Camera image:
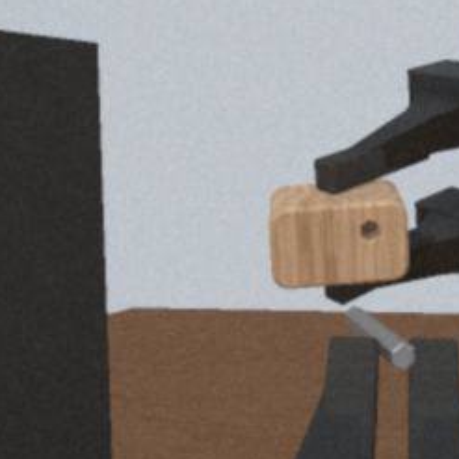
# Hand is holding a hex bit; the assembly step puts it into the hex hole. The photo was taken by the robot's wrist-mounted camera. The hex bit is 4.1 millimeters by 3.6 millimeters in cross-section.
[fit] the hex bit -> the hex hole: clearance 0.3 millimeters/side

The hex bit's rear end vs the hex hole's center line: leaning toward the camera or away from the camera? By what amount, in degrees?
13° toward

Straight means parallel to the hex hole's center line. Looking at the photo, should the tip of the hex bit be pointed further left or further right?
It should be pointed further right.

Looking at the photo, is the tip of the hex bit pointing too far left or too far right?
It's pointing too far left.

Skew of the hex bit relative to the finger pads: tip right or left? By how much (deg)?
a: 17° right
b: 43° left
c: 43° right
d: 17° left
d

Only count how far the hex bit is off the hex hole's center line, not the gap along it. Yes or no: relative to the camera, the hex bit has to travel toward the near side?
Yes
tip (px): (354, 316)
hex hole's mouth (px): (369, 231)
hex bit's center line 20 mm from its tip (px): (382, 340)
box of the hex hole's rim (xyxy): [360, 222, 379, 241]
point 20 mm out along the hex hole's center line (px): (380, 268)
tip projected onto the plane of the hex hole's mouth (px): (343, 255)
